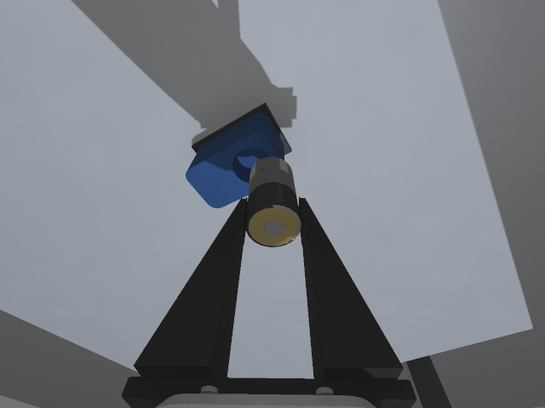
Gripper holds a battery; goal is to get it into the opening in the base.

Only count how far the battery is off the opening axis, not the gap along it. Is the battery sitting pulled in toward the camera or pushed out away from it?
Pulled in toward the camera, 6.4 mm.
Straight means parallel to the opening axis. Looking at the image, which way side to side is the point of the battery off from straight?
Left
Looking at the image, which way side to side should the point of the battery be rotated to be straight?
Right
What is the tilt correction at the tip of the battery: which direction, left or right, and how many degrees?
Right, 2°
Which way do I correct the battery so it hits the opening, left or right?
left
